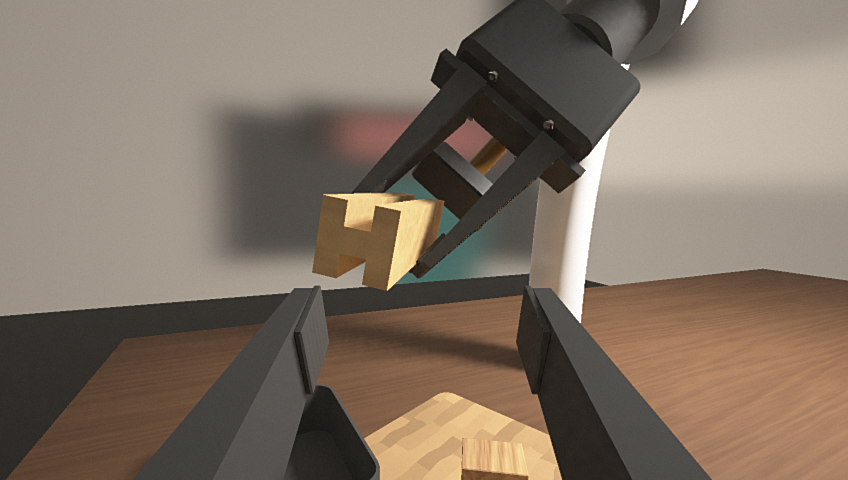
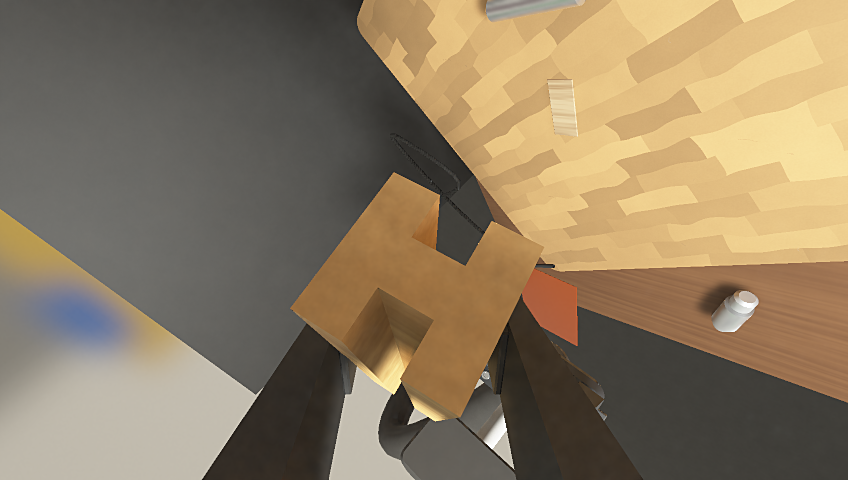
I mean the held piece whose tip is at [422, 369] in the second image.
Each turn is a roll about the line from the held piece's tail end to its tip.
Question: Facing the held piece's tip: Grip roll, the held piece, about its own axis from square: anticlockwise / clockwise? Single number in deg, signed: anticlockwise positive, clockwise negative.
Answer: +31

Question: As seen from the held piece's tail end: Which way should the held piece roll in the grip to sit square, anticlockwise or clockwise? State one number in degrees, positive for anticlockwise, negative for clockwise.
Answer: +31

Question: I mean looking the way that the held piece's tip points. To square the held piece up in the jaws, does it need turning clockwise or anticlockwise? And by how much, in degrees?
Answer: Anticlockwise, 31°

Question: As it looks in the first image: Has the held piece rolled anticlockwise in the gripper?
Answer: Yes
